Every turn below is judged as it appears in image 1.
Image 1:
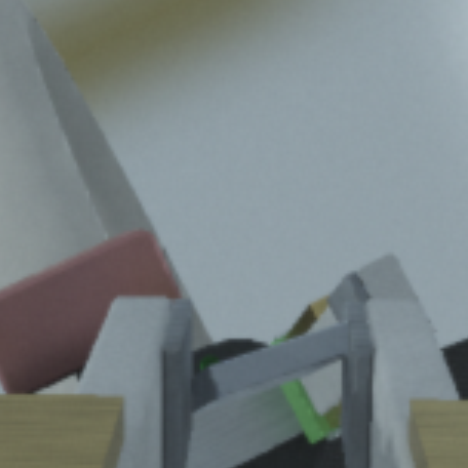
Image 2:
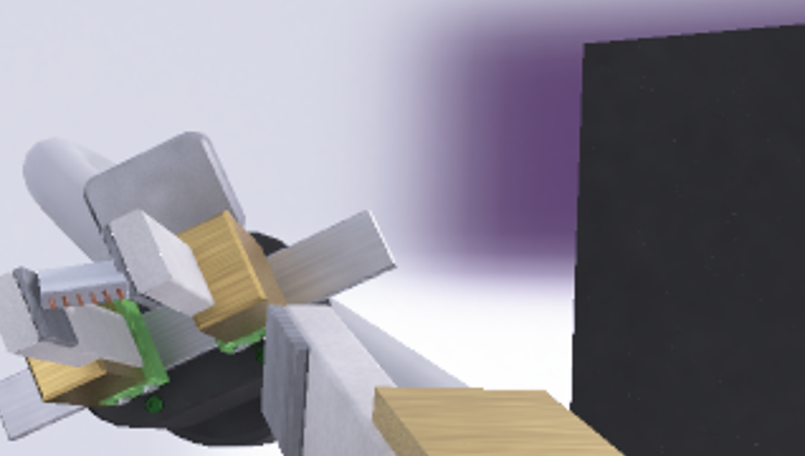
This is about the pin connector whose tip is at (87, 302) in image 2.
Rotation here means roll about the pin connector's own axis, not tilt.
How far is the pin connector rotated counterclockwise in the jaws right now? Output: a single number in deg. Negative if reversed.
20
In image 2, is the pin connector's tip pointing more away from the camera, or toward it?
toward
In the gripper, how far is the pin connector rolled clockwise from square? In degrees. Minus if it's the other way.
-20
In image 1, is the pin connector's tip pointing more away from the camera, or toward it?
away
